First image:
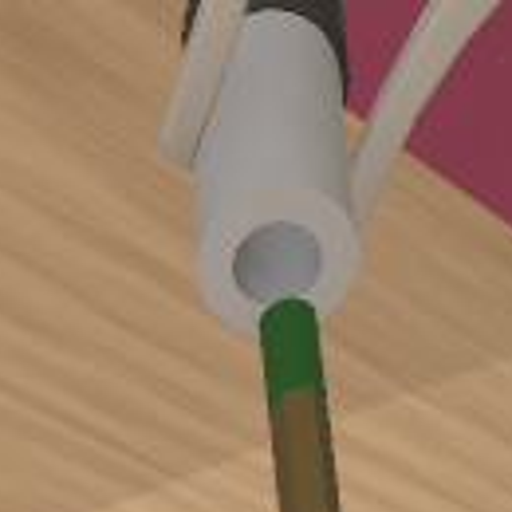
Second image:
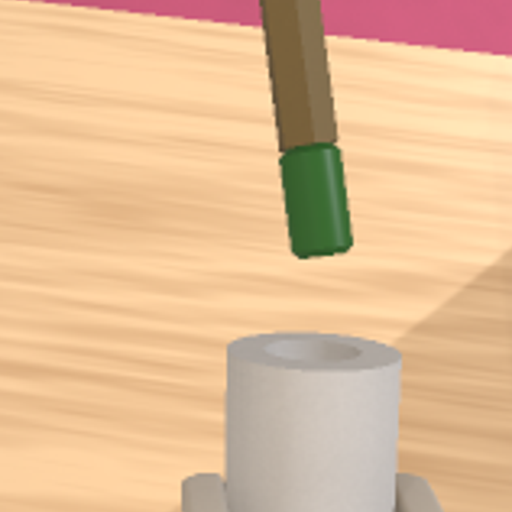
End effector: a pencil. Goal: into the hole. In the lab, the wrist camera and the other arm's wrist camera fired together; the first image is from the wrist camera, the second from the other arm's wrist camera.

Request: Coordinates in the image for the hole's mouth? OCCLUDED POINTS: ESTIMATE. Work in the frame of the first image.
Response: x=277, y=265

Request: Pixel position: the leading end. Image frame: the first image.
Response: x=286, y=315

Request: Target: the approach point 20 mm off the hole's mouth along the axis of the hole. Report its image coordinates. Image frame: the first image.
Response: x=283, y=366

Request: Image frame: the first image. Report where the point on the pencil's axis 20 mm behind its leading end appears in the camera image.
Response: x=301, y=442

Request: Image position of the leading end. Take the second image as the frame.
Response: x=323, y=256

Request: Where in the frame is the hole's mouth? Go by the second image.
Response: x=312, y=350

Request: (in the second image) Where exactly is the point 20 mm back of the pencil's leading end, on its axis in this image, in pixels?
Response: x=303, y=105

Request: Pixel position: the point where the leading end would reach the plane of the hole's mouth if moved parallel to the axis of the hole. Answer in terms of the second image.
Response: x=319, y=354

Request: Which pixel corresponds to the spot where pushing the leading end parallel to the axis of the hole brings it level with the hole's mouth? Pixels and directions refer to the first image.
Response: x=282, y=248

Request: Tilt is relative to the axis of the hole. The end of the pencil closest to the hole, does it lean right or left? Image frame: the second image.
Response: It leans right.

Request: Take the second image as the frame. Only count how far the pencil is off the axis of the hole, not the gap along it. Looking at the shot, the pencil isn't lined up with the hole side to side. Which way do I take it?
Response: Left

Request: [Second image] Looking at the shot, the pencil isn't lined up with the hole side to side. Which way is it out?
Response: Right

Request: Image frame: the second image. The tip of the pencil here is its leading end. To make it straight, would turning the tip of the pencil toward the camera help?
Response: No

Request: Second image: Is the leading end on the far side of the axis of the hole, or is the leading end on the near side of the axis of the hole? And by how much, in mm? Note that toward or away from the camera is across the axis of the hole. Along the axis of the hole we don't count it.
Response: 2.3 mm to the near side

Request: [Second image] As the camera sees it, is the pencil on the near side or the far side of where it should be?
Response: the near side
